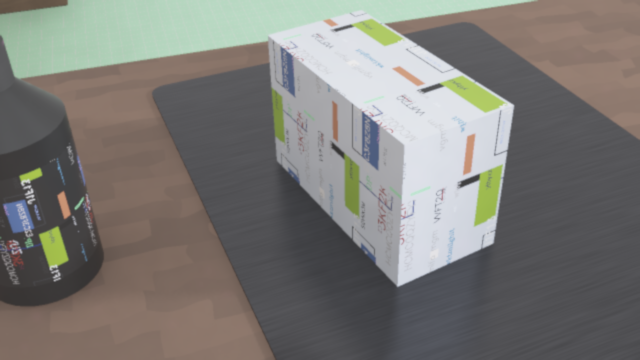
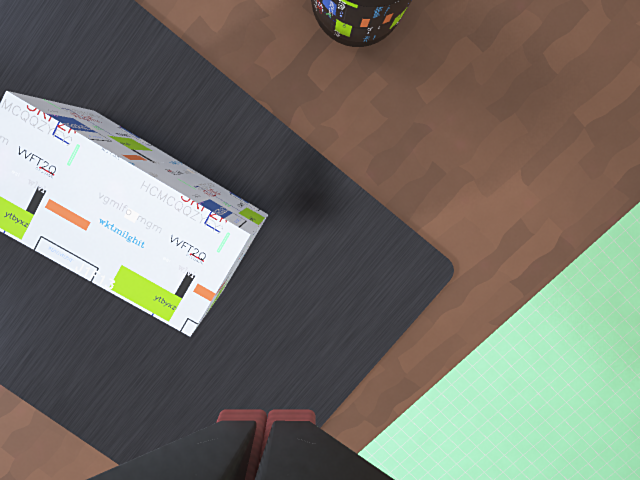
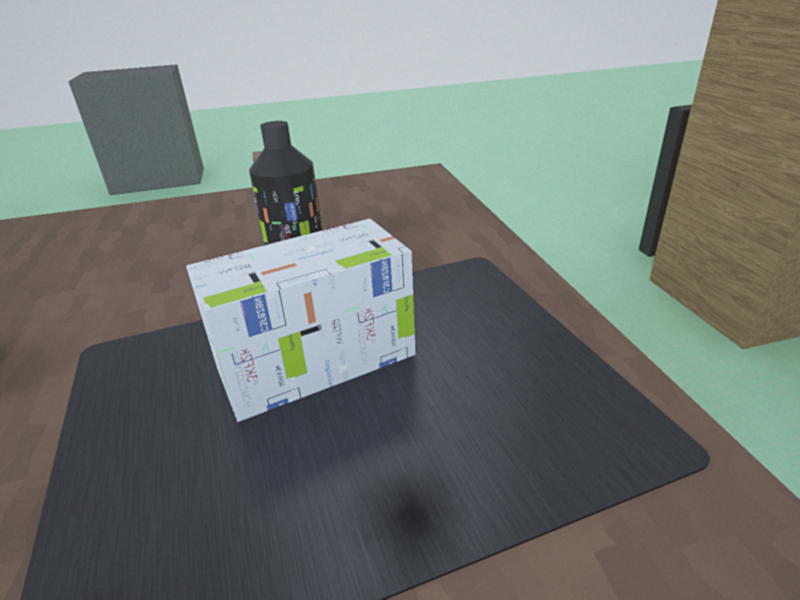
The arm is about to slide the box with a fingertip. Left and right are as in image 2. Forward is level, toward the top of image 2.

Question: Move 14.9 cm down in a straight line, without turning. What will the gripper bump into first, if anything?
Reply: Nothing
